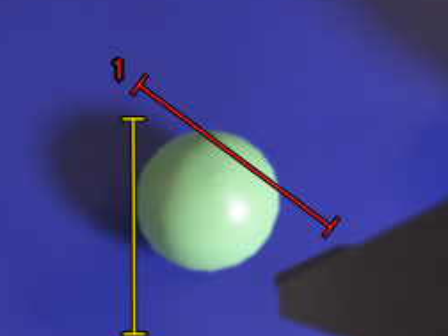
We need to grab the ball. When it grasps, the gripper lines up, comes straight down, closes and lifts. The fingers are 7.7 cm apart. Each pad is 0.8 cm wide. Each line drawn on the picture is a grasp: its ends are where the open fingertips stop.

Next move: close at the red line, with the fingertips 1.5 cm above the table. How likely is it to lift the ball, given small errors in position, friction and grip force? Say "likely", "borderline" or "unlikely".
unlikely
